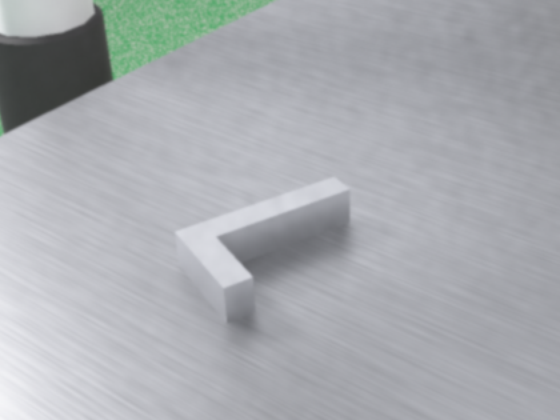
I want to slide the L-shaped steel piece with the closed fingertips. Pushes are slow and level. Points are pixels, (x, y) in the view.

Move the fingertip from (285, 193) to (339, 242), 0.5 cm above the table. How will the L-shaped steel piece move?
It slides, and turns clockwise by about 35° (seen from above).
